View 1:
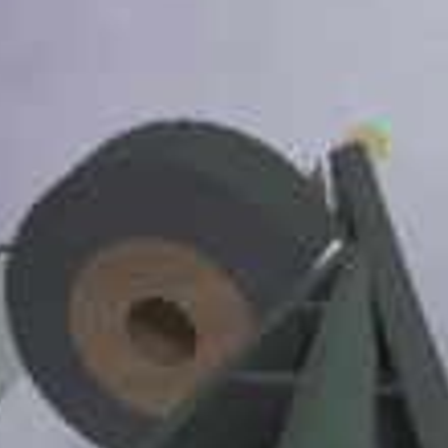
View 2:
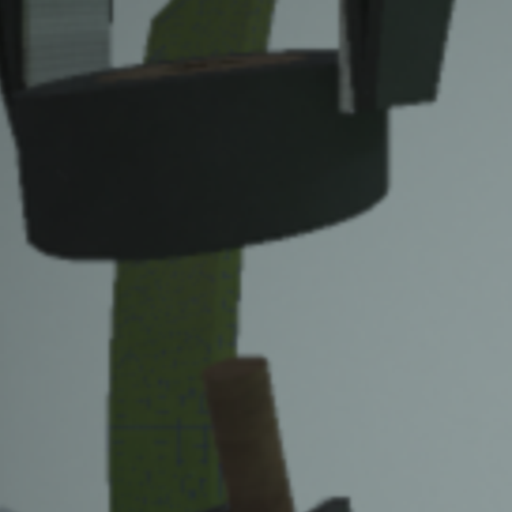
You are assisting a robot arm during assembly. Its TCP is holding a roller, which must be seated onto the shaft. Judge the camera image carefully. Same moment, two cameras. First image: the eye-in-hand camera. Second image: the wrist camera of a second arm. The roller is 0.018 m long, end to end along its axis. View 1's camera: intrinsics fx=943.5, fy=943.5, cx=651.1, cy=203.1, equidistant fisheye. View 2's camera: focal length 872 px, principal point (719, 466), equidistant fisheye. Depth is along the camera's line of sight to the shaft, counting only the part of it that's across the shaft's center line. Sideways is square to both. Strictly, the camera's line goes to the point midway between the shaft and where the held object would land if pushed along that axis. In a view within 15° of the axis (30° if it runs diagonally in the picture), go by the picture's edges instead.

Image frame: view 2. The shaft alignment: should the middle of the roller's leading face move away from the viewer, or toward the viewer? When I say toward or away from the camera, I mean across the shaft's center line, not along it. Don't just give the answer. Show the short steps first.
View 2: leading end at (207, 206), shaft at (234, 367)
View 1: leading end at (198, 274), shaft at (269, 253)
Let g be the gap along the axis, d the offset away from view 2's camera, and s the offset to the right in view 2
s ≈ -0.7 mm
In view 2 it looks 20.2 mm out along the axis: 0.96 g + 0.28 d = 20.2
In view 1 it looks -5.9 mm across the axis (right is positive): -0.99 d + 0.12 s = -5.9
Solving: g = 19.3 mm, d = 5.9 mm
Answer: Toward
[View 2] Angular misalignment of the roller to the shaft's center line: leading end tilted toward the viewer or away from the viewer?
Away
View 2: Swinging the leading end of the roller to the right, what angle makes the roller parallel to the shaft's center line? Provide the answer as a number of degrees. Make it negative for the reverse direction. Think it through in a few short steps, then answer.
Leading end at (207, 206)
10 mm back along its center line: (202, 127)
If it were straight, that would be at (200, 126)
The difference has a component of 2.7 px to the right
At about 7.99 px/mm, that's 2.7 / 7.99 = 0.3 mm
Its back end leans asin(0.3 / 10) = 2° that way, so its leading end points to the left
Answer: 2
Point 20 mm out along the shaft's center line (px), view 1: (227, 302)
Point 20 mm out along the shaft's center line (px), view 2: (212, 206)
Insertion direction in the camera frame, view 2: [-0.03, 0.90, 0.43]
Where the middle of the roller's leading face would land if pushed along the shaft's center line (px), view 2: (227, 355)
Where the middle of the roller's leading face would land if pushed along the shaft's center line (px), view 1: (243, 229)
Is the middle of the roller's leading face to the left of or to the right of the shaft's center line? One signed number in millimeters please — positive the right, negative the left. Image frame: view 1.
-4.1
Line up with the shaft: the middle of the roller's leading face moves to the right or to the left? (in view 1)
Right
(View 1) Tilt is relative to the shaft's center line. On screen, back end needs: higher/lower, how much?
Higher, 3°
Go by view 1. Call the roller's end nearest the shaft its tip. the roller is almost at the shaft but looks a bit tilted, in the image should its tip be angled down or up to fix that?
its tip should be angled down.
